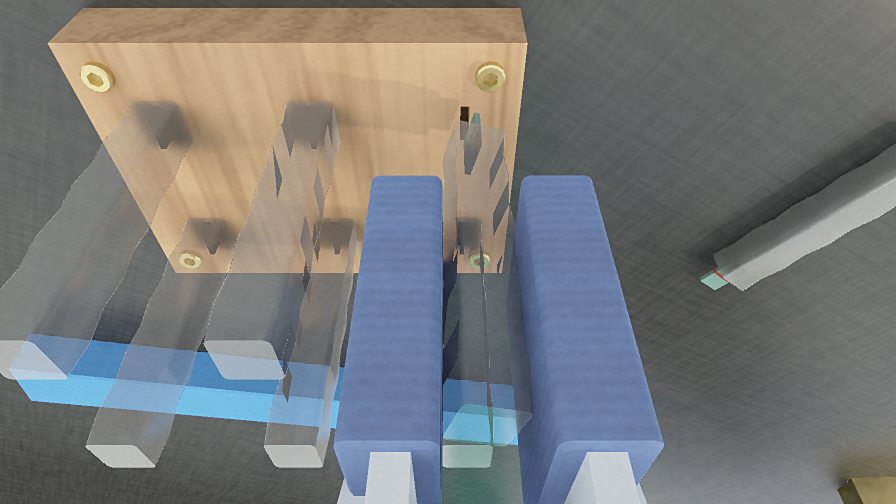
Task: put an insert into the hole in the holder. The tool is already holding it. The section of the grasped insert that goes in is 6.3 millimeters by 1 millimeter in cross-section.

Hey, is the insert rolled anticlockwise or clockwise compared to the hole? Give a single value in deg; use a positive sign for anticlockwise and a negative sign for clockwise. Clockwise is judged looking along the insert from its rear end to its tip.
-16
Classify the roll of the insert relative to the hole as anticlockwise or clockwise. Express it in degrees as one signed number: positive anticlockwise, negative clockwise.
-16
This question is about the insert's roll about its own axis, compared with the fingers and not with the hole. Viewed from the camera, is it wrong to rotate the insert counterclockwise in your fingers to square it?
No
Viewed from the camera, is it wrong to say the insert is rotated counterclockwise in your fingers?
Yes
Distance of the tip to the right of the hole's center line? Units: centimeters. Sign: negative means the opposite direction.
0.12
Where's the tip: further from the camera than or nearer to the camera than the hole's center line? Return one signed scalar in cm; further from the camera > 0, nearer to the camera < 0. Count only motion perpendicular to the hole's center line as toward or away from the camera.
-0.11
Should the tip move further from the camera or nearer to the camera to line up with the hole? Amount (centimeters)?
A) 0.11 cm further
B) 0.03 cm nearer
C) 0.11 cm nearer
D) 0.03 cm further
A
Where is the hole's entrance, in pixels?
(464, 123)
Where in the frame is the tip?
(471, 127)
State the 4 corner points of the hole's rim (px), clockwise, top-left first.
(460, 106), (469, 106), (468, 140), (459, 140)
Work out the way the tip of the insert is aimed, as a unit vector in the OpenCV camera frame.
[0.00, -0.74, 0.68]
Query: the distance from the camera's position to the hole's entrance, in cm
9.9 cm
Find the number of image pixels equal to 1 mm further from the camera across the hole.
4.8
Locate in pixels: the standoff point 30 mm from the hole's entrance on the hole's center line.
(468, 248)
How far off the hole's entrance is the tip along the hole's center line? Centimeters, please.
0.27 cm
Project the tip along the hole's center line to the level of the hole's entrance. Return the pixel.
(471, 118)
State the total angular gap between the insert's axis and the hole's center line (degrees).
0°
